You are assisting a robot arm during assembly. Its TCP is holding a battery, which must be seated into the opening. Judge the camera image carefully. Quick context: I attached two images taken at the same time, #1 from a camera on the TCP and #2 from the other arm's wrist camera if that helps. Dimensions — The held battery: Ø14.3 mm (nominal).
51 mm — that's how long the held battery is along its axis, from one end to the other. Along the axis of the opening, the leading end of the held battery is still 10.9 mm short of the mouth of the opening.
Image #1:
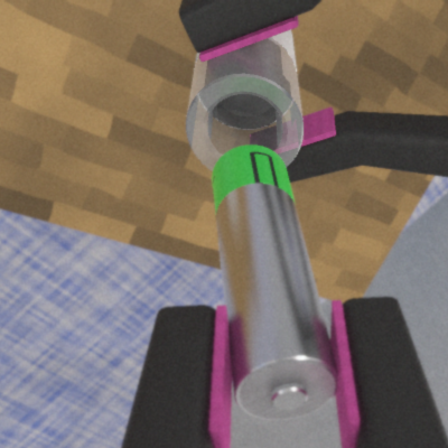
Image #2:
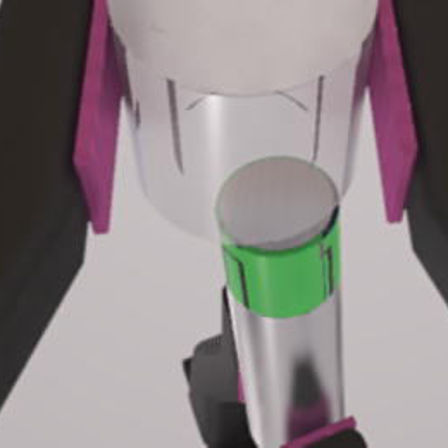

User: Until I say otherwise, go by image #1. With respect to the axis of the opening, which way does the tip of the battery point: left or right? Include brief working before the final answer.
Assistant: Tip at (249, 176)
50 mm back along its center line: (288, 392)
If it were straight, that would be at (248, 387)
The difference has a component of 40.2 px right
At about 7.59 px/mm, that's 40.2 / 7.59 = 5.3 mm
Its tail end leans asin(5.3 / 50) = 6° that way, so its tip points left
So: Left
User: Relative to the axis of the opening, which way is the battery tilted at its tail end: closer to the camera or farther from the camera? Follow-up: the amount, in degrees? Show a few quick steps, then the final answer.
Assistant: If it were straight, the battery would be seen about 33° from end-on
It's seen about 35° from end-on
Its tail end leans 35 - 33 = 2° farther from the camera, so its tip points closer to the camera
So: Farther, 2°
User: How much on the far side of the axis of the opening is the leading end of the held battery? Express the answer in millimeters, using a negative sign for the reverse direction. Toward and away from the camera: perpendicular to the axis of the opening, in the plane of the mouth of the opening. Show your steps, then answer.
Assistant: Image #1: tip at (249, 176), opening at (245, 132)
Image #2: tip at (277, 201), opening at (246, 148)
Let g be the gap along the axis, d the offset away from image #1's camera, and s the offset to the right in image #1
s ≈ 0.9 mm
In image #1 it looks 8.1 mm out along the axis: 0.48 g + 0.88 d - 0.01 s = 8.1
In image #2 it looks 6.1 mm out along the axis: 0.6 g - 0.33 d + 0.73 s = 6.1
Solving: g = 10.9 mm, d = 3.3 mm
So: 3.3
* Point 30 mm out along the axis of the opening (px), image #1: (243, 223)
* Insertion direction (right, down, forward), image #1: [-0.08, -0.71, 0.70]
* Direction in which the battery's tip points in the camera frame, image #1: [-0.18, -0.72, 0.67]
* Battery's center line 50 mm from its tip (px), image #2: (297, 415)
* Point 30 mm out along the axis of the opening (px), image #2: (248, 290)
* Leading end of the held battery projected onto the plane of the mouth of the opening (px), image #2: (278, 143)
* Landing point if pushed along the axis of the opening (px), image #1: (249, 147)
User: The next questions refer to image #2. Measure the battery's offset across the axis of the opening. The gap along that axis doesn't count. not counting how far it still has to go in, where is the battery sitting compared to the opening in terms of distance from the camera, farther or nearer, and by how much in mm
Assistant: farther, 0.6 mm
